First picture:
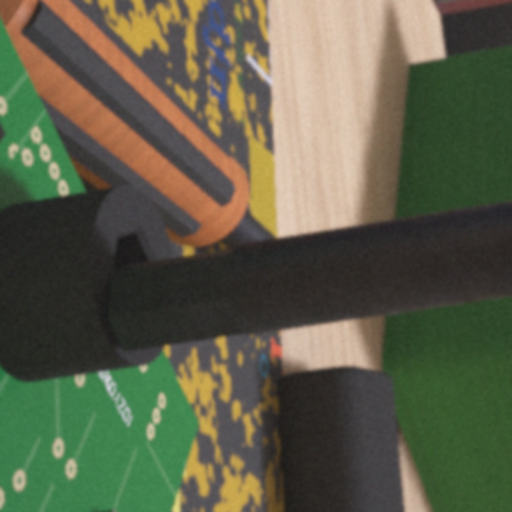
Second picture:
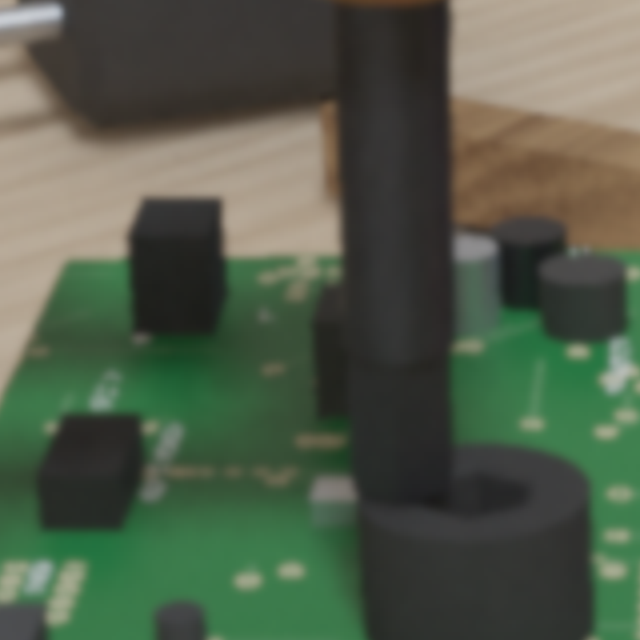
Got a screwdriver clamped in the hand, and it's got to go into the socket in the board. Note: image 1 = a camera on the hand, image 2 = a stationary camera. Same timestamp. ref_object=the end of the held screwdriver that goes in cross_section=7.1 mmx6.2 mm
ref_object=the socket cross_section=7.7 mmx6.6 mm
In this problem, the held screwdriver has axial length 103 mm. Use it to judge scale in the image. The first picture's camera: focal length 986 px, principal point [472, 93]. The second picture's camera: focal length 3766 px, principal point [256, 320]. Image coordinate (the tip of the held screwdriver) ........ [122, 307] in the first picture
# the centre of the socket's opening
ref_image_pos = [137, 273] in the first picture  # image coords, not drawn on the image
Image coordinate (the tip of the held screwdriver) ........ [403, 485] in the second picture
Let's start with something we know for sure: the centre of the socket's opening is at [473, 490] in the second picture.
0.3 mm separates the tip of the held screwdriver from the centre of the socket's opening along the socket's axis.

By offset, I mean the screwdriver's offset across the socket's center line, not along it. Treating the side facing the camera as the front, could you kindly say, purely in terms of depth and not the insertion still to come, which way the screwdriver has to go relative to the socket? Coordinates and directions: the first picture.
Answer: Toward the back

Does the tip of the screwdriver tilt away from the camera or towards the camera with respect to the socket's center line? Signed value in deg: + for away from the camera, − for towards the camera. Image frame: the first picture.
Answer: -2.1

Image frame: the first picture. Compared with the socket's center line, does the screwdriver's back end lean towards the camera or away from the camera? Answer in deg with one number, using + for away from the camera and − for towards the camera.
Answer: 2.1
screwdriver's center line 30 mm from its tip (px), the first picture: [497, 250]
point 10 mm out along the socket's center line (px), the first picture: [252, 255]
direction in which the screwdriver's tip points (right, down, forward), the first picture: [-0.98, 0.16, 0.07]
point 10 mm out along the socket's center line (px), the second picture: [466, 343]
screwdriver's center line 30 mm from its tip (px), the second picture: [391, 34]
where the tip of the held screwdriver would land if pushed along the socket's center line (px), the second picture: [403, 488]
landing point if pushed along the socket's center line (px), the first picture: [119, 308]

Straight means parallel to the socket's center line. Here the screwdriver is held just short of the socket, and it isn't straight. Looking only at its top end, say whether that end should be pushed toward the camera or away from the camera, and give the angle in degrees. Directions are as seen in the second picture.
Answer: Away from the camera, 1.6°

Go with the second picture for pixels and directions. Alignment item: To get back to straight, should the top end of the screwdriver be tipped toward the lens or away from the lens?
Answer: The top end should be tipped 1.6° away from the lens.

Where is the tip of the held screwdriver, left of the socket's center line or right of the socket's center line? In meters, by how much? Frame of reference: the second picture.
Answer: left, 0.0044 m

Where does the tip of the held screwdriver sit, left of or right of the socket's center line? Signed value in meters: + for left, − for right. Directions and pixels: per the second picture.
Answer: 0.0044
